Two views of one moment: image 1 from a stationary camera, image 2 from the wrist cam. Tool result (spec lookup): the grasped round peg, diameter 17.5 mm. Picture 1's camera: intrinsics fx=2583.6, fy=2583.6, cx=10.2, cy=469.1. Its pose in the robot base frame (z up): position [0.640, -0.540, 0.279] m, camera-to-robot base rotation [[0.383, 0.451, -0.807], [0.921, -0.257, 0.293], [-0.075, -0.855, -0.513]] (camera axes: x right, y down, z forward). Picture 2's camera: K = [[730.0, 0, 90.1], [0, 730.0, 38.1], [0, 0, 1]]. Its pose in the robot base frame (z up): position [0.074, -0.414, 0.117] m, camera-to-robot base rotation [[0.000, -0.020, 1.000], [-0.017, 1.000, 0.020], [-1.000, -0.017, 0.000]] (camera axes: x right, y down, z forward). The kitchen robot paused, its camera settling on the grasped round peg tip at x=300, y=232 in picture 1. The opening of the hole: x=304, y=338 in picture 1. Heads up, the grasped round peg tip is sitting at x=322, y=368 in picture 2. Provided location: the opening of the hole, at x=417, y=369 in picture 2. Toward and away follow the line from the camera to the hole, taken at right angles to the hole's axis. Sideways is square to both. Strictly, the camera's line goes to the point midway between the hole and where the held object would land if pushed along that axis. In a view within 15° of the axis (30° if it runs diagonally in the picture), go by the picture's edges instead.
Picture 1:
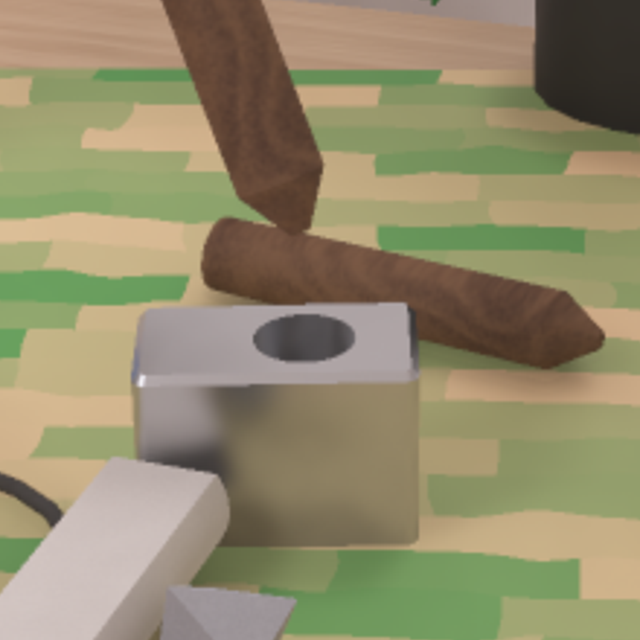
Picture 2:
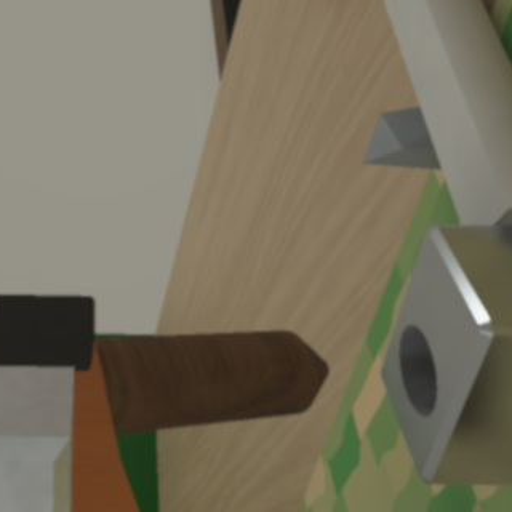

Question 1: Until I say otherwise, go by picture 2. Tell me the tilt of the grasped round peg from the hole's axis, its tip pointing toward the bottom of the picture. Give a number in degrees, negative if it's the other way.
-4
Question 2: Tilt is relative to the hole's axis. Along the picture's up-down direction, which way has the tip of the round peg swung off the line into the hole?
Upward
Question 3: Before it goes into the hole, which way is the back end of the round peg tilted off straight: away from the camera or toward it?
The back end is tilted 28° toward the camera.
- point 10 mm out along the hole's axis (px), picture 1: x=303, y=292
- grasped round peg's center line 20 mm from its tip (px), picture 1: x=262, y=134
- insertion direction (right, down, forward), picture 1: [0.08, 0.85, 0.51]
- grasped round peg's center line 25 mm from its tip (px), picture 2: x=239, y=375
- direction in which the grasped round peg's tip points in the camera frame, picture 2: [0.88, 0.15, 0.46]
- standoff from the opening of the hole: 22.5 mm
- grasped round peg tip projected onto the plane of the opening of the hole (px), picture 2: x=418, y=370
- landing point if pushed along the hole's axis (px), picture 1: x=302, y=336
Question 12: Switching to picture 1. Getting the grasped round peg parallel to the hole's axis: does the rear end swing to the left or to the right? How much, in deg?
20° right
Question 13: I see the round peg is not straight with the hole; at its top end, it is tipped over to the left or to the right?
It is tipped to the left.
